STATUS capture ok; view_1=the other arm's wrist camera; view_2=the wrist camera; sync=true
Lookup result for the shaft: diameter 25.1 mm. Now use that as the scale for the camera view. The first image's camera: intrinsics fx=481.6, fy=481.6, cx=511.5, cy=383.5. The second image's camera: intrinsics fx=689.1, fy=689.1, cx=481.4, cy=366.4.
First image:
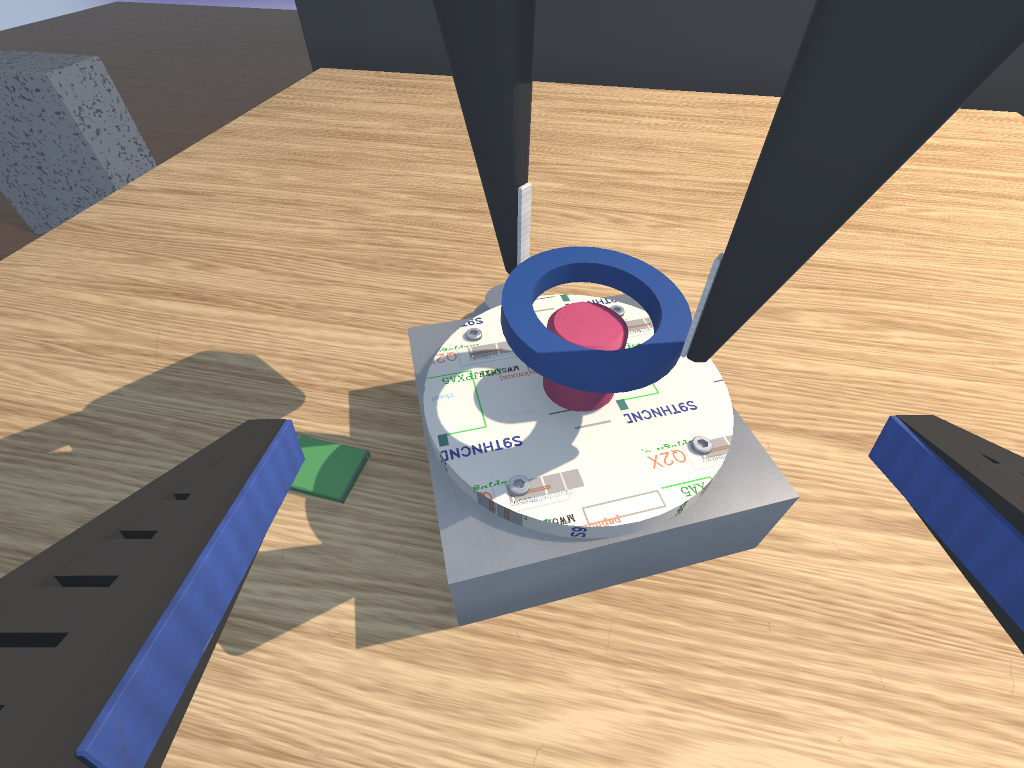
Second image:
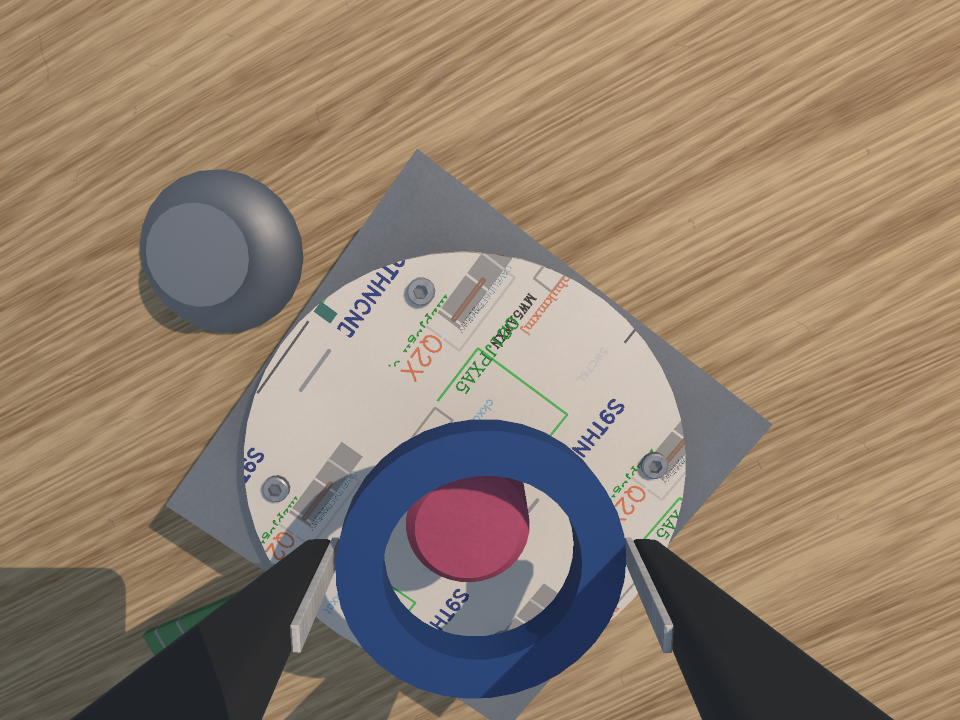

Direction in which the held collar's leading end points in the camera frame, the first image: [-0.07, 0.63, 0.77]
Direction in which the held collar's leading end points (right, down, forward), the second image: [-0.09, -0.21, 0.97]
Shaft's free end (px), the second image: x=467, y=529
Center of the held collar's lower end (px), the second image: x=480, y=551
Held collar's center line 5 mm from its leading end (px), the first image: x=594, y=309
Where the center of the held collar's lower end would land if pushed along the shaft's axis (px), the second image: x=480, y=543
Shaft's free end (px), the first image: x=588, y=322
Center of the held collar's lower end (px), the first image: x=591, y=322
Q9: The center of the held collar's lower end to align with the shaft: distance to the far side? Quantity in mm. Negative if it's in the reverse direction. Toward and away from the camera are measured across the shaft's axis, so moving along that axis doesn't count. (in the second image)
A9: -2.8
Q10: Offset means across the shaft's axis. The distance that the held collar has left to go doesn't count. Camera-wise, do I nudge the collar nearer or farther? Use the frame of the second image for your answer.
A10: nearer
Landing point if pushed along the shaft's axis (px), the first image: x=590, y=331
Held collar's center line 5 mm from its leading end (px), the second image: x=482, y=563
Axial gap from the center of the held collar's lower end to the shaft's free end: 3.4 mm
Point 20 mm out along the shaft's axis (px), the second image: x=465, y=580
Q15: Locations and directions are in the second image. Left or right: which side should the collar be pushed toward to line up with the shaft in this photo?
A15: left
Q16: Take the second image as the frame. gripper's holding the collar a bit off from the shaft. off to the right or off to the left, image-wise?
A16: to the right
